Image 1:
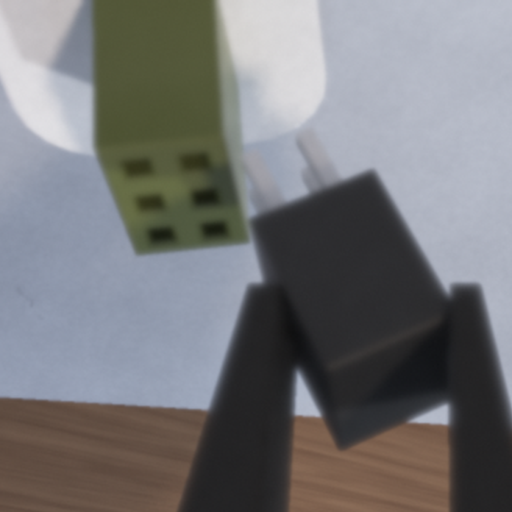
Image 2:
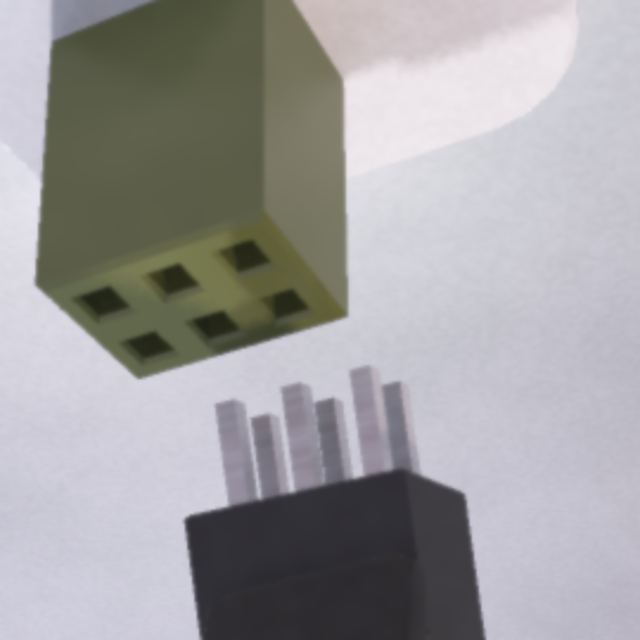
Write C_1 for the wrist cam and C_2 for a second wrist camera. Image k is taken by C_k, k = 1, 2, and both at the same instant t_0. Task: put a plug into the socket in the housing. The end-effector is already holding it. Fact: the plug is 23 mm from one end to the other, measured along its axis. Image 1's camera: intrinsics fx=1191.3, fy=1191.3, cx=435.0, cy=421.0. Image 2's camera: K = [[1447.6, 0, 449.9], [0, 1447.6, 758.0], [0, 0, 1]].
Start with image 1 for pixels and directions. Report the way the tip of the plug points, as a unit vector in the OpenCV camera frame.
[-0.45, -0.82, 0.36]
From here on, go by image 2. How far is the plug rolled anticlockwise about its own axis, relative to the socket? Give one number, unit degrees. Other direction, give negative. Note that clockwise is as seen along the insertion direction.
0
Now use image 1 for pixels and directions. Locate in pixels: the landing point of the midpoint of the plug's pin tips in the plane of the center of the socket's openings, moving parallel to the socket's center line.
[282, 169]
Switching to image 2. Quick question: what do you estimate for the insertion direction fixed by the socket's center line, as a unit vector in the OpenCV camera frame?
[-0.04, -0.94, 0.33]
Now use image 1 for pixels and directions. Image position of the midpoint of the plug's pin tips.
[283, 181]
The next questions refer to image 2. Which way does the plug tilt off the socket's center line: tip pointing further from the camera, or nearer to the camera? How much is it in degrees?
nearer, 18°
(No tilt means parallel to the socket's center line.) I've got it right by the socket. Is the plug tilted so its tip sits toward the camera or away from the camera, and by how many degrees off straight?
Tip toward the camera, 18°
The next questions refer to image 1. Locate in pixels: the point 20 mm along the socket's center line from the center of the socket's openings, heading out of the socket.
[185, 393]
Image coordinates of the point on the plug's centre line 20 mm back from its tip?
[380, 359]
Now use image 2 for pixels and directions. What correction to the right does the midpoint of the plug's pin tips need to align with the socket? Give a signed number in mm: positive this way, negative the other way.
-8
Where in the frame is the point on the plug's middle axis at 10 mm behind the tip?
[332, 538]
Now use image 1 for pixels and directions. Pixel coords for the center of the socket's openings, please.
[177, 202]
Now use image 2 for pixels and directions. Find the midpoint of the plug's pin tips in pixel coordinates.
[312, 394]
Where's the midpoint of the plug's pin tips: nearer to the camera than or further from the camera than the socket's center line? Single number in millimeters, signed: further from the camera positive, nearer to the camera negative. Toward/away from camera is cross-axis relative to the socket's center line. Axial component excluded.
7
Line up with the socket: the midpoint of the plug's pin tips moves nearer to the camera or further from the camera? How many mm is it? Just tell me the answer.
nearer, 7 mm
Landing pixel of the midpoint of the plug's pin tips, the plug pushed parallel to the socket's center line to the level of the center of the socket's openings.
[312, 377]
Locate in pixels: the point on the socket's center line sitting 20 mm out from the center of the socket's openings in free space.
[188, 589]
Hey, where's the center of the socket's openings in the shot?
[194, 306]
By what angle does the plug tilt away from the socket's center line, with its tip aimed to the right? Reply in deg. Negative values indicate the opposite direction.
-8
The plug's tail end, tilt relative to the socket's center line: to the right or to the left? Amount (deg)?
right, 8°
